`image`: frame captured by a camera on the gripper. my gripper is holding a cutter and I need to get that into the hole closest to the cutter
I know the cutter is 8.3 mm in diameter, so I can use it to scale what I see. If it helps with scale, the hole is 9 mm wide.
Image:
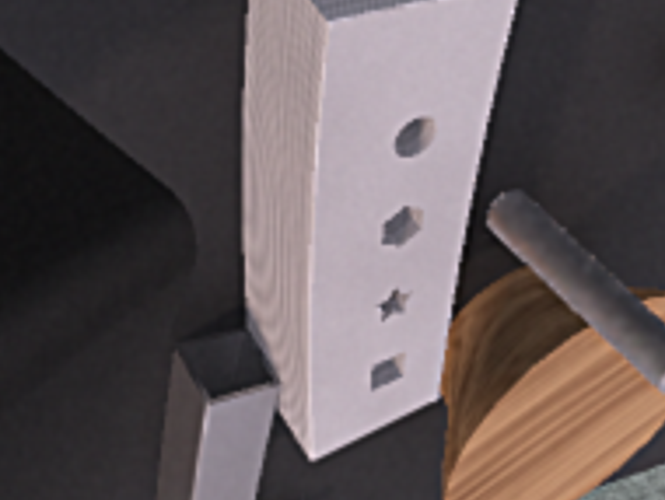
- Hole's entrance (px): (415, 137)
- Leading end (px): (503, 207)
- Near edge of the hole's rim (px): (405, 125)
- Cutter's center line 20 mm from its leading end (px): (578, 277)
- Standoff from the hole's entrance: 23.3 mm
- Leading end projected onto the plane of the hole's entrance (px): (437, 128)

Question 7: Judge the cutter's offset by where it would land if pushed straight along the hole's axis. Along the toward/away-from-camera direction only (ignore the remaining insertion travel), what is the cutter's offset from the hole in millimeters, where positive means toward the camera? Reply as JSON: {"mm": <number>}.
{"mm": -2.2}

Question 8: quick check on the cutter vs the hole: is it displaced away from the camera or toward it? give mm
away from the camera, 2.2 mm

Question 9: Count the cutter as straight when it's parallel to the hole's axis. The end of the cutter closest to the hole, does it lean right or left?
It leans left.

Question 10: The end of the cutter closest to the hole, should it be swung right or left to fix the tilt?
It should be swung right.

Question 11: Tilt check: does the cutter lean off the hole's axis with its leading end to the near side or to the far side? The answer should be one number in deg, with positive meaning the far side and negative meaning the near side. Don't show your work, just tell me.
-1
